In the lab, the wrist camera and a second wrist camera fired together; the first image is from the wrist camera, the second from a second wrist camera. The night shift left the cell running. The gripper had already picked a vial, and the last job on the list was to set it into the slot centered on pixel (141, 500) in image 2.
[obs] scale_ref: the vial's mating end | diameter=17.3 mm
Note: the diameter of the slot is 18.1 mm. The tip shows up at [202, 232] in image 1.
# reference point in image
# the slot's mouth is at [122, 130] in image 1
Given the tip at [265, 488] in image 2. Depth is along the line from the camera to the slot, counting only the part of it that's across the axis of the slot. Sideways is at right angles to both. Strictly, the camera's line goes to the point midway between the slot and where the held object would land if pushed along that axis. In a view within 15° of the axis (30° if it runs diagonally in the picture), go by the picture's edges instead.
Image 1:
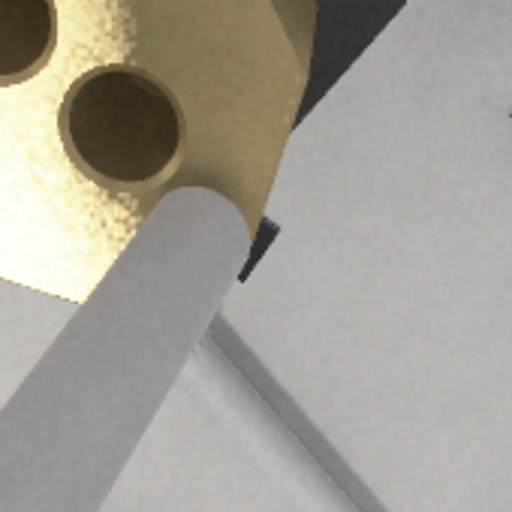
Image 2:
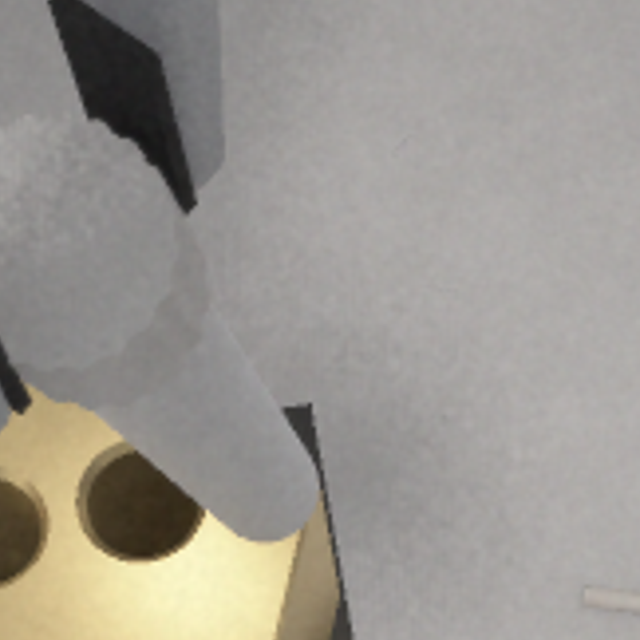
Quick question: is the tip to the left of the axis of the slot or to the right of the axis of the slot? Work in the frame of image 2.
Right
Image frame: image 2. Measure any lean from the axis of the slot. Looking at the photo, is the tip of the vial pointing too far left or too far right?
It's pointing too far right.
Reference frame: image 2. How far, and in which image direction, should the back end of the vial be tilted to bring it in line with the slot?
7° to the right
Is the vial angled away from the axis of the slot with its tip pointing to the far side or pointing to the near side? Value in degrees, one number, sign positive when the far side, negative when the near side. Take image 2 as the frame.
11
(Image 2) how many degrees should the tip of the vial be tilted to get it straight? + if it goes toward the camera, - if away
+11°
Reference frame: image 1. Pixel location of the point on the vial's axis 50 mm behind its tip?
[94, 394]
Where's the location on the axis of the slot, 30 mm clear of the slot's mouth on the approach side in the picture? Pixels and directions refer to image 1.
[90, 192]
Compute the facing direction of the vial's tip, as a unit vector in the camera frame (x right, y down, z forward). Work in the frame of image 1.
[0.21, -0.63, 0.75]
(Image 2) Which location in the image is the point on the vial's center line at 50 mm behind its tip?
[205, 419]
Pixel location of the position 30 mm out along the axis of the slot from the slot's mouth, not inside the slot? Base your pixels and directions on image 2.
[103, 416]
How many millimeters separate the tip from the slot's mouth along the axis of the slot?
3.6 mm
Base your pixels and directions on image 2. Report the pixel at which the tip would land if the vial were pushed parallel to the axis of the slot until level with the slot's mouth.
[267, 497]
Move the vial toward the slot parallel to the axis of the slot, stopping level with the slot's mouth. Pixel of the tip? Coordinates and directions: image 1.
[205, 224]
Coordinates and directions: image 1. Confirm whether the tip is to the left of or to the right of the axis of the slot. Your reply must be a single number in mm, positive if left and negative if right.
-18.0
